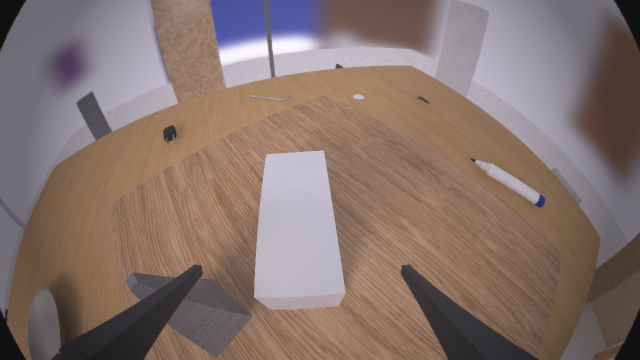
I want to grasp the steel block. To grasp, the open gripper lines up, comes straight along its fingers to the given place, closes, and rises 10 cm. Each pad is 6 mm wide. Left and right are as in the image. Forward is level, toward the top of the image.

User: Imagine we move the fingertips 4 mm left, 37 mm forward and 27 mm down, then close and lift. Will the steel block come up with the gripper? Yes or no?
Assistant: No

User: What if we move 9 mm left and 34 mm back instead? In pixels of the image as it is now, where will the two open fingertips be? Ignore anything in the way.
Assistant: [176, 326] and [392, 338]

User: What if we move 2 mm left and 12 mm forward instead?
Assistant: [204, 248] and [394, 248]

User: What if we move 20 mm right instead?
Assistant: [235, 273] and [434, 264]

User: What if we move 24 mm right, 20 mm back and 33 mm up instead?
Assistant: [205, 299] and [489, 278]
